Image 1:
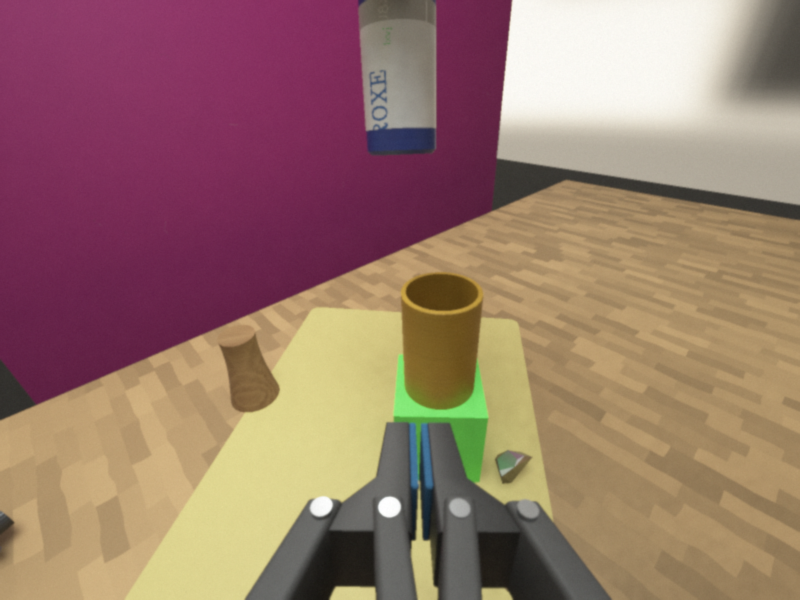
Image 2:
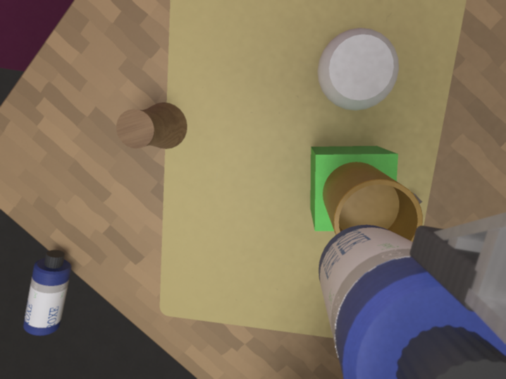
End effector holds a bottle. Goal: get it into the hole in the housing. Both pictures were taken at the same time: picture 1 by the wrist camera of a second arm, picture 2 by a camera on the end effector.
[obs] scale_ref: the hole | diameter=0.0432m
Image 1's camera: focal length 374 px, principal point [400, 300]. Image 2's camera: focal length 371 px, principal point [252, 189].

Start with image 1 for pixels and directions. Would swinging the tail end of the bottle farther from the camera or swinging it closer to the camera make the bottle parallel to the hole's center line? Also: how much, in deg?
11° closer
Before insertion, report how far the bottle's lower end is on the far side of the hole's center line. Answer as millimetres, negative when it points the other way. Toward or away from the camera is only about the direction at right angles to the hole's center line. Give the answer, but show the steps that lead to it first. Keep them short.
Image 1: leading end at [401, 154], hole at [441, 290]
Image 2: leading end at [365, 270], hole at [377, 222]
Let g be the gap along the axis, d the offset away from image 1's camera, and s the offset to the right in image 1
s ≈ -21.7 mm
In image 1 it looks 67.6 mm out along the axis: 0.86 g + 0.51 d + 0.03 s = 67.6
In image 2 it looks 11.3 mm out along the axis: 0.35 g - 0.73 d + 0.58 s = 11.3
Solving: g = 76.9 mm, d = 4.1 mm
So: +4.1
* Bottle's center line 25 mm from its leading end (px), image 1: [399, 98]
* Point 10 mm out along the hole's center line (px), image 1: [442, 276]
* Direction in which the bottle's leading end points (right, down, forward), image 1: [0.04, 0.93, 0.37]
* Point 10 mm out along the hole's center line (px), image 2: [382, 227]
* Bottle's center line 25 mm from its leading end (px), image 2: [380, 290]
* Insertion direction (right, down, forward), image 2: [0.10, -0.20, 0.97]
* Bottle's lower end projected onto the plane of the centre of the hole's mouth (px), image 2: [338, 214]
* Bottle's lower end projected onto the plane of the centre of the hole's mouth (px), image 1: [405, 287]
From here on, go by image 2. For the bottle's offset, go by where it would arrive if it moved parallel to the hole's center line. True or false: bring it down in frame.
True
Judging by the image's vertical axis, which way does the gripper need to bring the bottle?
Down
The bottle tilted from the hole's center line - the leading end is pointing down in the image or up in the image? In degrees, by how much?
11° down
